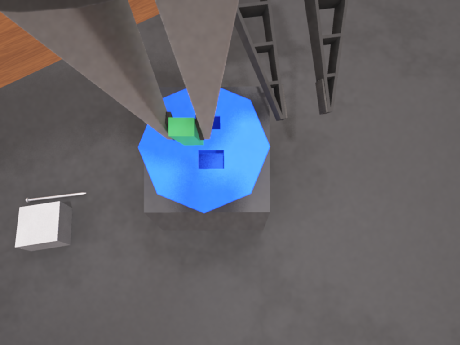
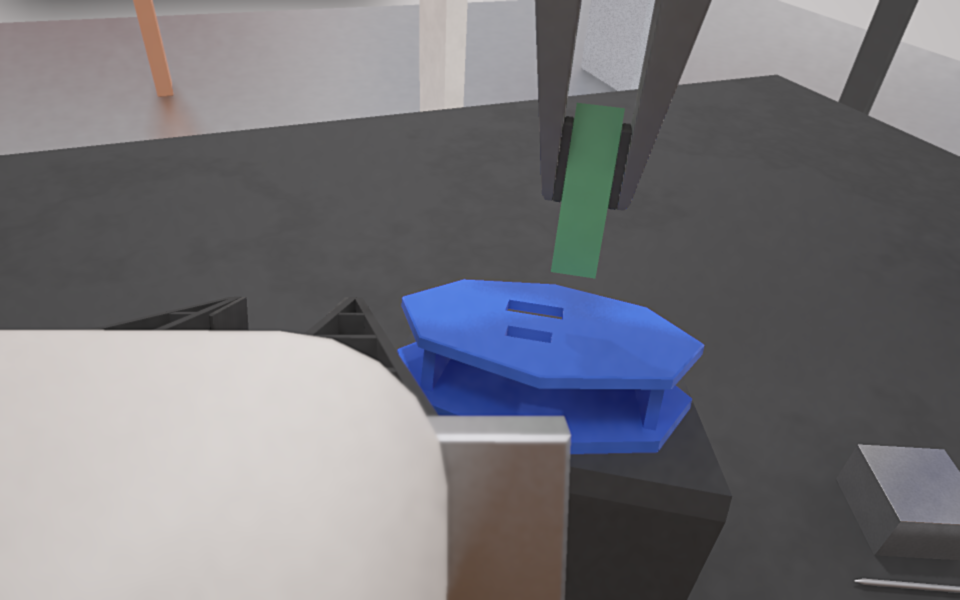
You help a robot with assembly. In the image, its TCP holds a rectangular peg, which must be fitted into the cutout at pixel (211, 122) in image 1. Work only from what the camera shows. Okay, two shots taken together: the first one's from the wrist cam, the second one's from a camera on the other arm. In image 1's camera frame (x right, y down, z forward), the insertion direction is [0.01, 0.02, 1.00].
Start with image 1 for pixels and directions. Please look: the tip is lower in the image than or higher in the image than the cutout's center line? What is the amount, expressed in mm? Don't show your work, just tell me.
11.6 mm lower
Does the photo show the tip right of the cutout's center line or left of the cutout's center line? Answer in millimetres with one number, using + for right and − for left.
-8.6
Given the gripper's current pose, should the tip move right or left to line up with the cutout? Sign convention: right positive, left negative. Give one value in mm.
8.6
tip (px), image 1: x=194, y=138
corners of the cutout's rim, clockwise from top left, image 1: x=201, y=115, x=220, y=115, x=220, y=129, x=201, y=129
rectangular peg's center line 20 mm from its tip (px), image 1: x=188, y=133
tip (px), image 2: x=573, y=271
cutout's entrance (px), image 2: x=528, y=334
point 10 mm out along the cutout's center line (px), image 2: x=534, y=295
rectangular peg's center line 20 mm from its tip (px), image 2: x=585, y=194
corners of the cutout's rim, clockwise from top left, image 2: x=507, y=325, x=552, y=332, x=551, y=343, x=504, y=335
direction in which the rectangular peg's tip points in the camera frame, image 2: [-0.12, 0.95, 0.27]
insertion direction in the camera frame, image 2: [-0.12, 0.95, 0.27]
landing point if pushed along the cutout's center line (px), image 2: x=564, y=325
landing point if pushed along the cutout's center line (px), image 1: x=197, y=141
